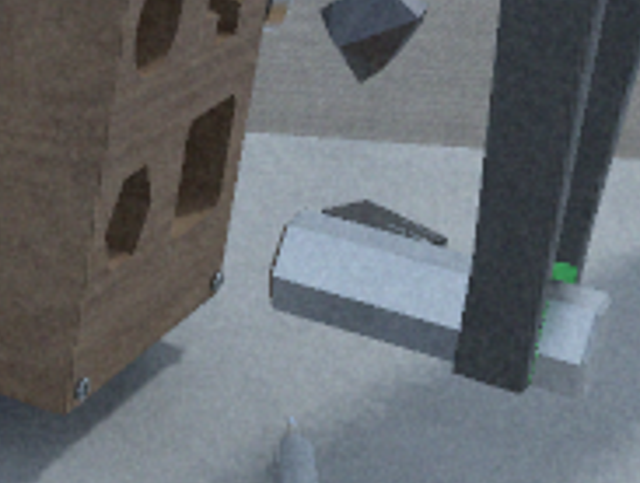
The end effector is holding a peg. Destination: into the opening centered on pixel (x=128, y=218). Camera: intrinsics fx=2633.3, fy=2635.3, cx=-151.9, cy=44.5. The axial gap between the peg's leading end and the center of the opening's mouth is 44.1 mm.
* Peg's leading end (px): (284, 257)
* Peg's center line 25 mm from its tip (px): (393, 289)
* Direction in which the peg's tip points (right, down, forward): [-0.88, -0.24, 0.41]
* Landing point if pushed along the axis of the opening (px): (103, 202)
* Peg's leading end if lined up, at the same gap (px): (305, 272)

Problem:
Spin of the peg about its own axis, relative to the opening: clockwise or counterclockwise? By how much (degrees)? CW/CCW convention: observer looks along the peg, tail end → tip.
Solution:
0°

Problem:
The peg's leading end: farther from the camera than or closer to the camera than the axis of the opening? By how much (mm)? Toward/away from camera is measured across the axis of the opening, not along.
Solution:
Hard to tell from this view: probably between 26 mm closer and 15 mm closer. A closer look or another angle would help.

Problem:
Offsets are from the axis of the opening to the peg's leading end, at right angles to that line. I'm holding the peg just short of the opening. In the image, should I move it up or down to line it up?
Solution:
down
